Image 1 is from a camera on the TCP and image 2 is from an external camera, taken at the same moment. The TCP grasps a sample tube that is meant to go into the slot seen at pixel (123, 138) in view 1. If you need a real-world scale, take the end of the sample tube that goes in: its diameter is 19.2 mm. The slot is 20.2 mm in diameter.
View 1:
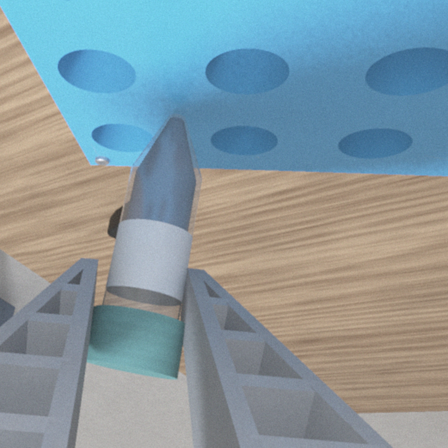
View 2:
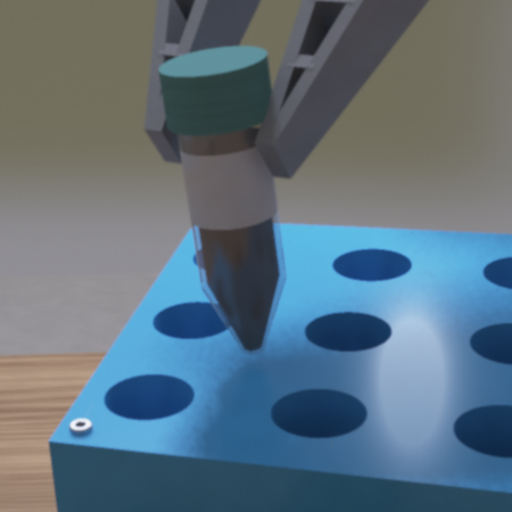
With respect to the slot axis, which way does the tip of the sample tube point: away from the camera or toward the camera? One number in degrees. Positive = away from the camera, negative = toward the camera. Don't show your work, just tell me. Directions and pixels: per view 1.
0
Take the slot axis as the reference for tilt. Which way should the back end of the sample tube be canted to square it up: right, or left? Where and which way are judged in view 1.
It should be canted right.
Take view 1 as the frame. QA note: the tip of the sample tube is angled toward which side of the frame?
Right
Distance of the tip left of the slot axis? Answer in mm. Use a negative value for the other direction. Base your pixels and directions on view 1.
-15.3
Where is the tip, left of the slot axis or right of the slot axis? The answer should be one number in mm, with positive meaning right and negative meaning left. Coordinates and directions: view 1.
15.3
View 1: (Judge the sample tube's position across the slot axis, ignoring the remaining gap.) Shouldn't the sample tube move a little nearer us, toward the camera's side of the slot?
No
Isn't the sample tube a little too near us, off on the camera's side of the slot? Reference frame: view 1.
Yes
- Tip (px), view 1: (177, 118)
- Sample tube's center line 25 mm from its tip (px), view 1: (161, 201)
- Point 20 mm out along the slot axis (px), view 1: (115, 197)
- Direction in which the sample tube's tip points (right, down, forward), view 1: [0.19, -0.92, 0.34]
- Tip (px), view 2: (253, 349)
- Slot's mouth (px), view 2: (149, 396)
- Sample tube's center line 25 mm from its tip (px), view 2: (239, 249)
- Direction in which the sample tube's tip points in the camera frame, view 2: [0.18, 0.92, 0.35]
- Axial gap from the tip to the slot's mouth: 3.0 mm
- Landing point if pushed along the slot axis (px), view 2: (253, 361)
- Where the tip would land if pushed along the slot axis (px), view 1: (178, 108)
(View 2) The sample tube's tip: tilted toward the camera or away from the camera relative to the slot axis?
Toward
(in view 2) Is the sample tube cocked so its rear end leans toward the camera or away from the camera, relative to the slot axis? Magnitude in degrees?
Away, 2°
